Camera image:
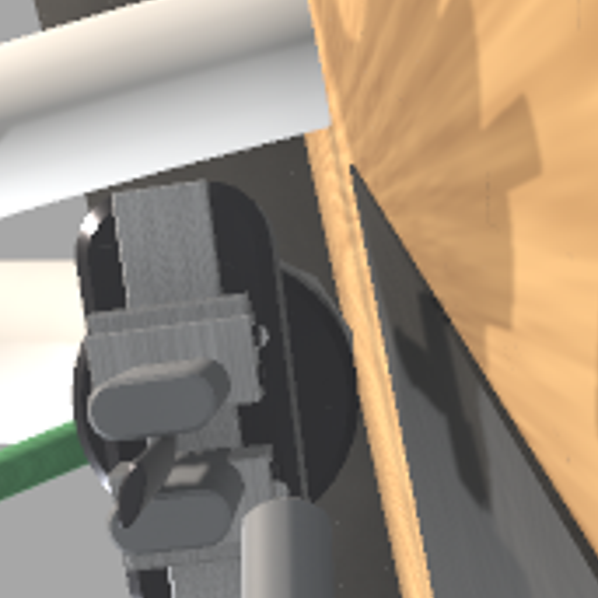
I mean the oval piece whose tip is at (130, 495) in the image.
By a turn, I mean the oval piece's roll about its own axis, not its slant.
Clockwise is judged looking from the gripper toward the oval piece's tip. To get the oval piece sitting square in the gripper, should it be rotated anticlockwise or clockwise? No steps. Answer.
Clockwise
